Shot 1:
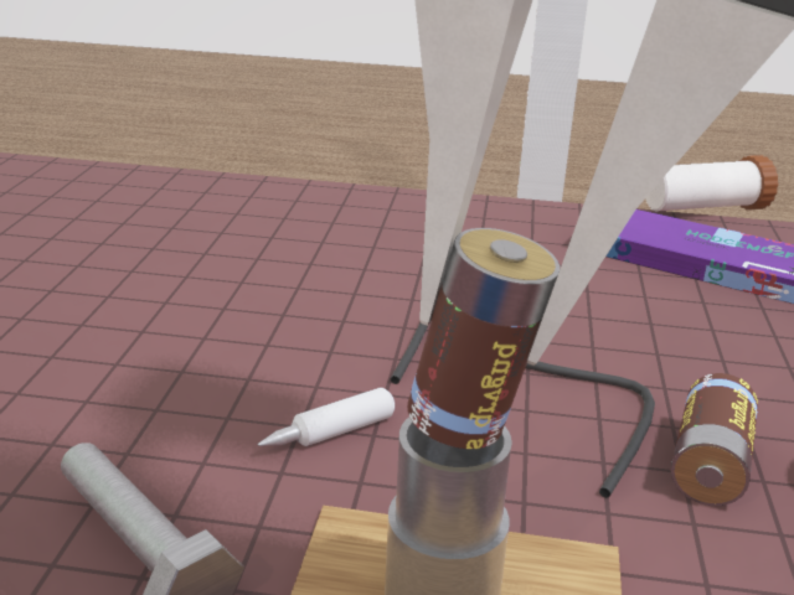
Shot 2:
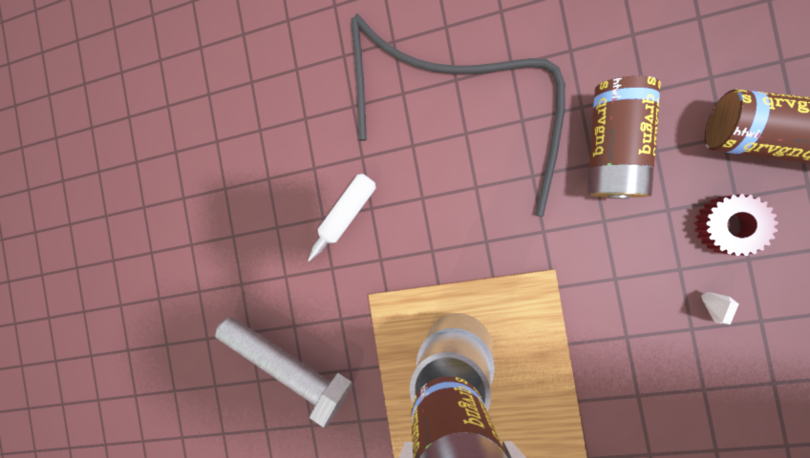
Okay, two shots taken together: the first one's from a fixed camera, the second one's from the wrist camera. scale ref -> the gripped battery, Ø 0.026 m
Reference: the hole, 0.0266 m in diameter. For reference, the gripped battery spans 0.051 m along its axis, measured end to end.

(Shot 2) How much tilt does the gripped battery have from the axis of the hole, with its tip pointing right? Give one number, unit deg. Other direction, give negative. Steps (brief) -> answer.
Tip at (448, 412)
20 mm back along its center line: (455, 443)
If it were straight, that would be at (442, 443)
The difference has a component of 12.6 px right
At about 3.38 px/mm, that's 12.6 / 3.38 = 3.7 mm
Its rear end leans asin(3.7 / 20) = 11° that way, so its tip points left
Answer: -11

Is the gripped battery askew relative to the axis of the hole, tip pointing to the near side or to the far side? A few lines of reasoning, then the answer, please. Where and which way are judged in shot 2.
Tip at (448, 412)
20 mm back along its center line: (455, 443)
If it were straight, that would be at (442, 443)
The difference has a component of 2.3 px to the near side
At about 3.21 px/mm, that's 2.3 / 3.21 = 0.7 mm
Its rear end leans asin(0.7 / 20) = 2° that way, so its tip points to the far side
Answer: Far side

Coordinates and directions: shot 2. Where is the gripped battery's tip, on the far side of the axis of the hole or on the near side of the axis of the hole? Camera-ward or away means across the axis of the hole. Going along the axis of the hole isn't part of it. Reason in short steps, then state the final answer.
Shot 2: tip at (448, 412), hole at (449, 392)
Shot 1: tip at (454, 416), hole at (455, 437)
Let g be the gap along the axis, d the offset away from shot 2's camera, and s the offset to the right in shot 2
s ≈ 0.7 mm
In shot 2 it looks 6.5 mm out along the axis: 0.4 g + 0.92 d - 0.01 s = 6.5
In shot 1 it looks 5.2 mm out along the axis: 0.81 g - 0.54 d - 0.23 s = 5.2
Solving: g = 8.8 mm, d = 3.3 mm
Answer: Far side
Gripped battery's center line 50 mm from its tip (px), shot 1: (507, 253)
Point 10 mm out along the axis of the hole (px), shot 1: (457, 406)
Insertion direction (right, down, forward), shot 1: [-0.04, 0.89, 0.46]
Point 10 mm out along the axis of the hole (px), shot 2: (447, 404)
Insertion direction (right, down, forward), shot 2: [0.19, -0.01, 0.98]
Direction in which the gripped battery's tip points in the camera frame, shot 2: [0.00, -0.01, 1.00]
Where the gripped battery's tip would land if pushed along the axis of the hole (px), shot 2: (450, 401)
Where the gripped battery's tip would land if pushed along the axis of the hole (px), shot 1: (452, 444)
